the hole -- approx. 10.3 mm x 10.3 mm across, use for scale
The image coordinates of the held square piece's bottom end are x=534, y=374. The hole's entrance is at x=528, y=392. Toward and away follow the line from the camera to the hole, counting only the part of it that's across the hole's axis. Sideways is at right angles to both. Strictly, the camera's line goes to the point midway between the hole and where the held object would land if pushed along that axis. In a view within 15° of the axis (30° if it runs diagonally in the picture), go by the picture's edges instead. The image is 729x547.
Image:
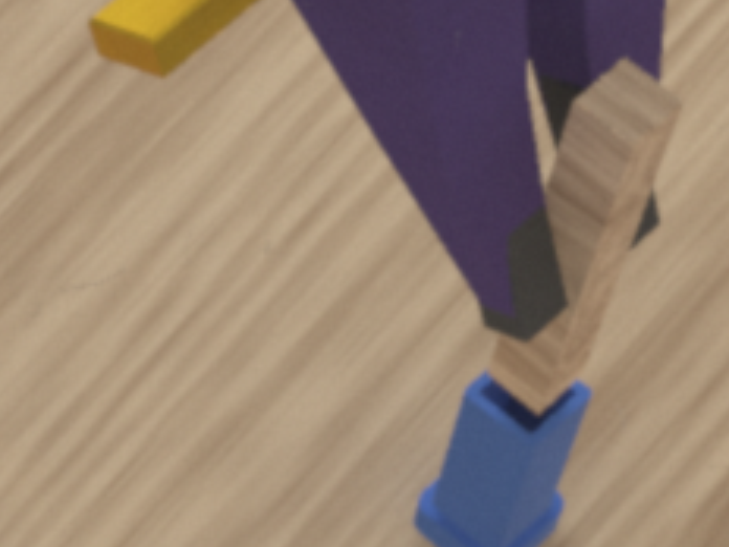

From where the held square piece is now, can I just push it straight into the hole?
Yes. It's lined up and straight, so guide it straight in.
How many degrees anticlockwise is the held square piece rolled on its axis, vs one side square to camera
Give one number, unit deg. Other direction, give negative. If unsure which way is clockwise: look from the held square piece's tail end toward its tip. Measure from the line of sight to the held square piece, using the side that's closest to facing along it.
-25
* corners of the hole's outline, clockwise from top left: x=479, y=392, x=524, y=351, x=577, y=392, x=531, y=433
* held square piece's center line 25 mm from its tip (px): x=566, y=280
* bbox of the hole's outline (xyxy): [479, 351, 577, 433]
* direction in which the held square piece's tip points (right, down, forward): [0.04, 0.42, 0.90]
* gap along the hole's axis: 5 mm
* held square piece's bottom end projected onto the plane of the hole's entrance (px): x=528, y=392
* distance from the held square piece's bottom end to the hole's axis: 0 mm
